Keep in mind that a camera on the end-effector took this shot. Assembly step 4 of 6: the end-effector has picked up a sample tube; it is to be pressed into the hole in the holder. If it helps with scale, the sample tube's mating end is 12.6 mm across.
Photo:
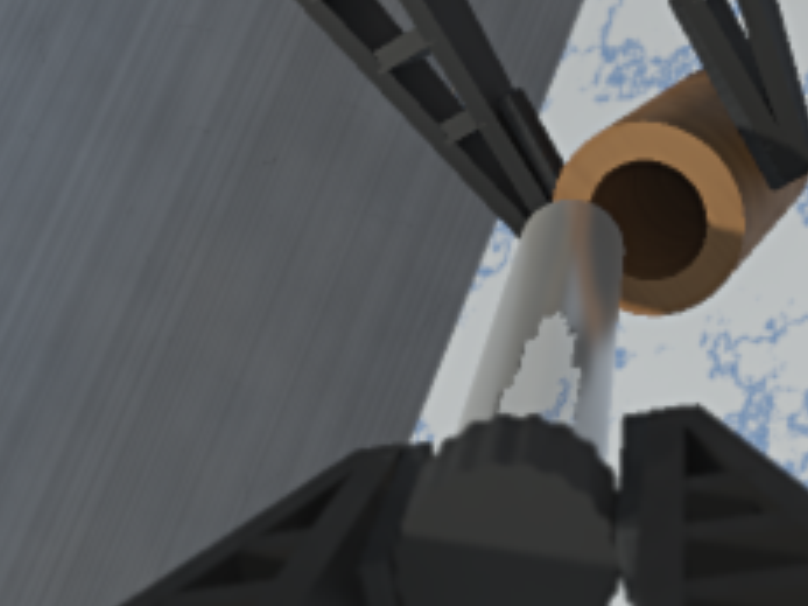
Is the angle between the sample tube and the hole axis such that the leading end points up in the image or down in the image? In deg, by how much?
down, 2°
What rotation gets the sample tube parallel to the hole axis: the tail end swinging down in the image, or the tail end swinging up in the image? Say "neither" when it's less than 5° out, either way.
neither
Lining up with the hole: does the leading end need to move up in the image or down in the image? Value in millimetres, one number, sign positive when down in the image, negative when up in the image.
-2.6
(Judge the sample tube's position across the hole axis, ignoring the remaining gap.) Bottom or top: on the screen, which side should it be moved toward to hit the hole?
top
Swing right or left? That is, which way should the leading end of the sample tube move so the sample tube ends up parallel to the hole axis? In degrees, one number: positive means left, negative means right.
-15
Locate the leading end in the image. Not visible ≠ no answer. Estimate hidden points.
(571, 248)
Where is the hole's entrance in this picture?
(647, 220)
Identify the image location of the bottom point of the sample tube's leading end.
(572, 294)
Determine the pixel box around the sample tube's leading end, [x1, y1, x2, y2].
[525, 202, 618, 294]
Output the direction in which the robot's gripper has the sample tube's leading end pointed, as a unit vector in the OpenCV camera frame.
[-0.03, -0.27, 0.96]
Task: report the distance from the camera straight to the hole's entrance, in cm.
23.6 cm
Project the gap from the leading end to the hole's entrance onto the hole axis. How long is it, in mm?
6.0 mm
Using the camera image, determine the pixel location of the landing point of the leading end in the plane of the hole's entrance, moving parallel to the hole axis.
(586, 237)
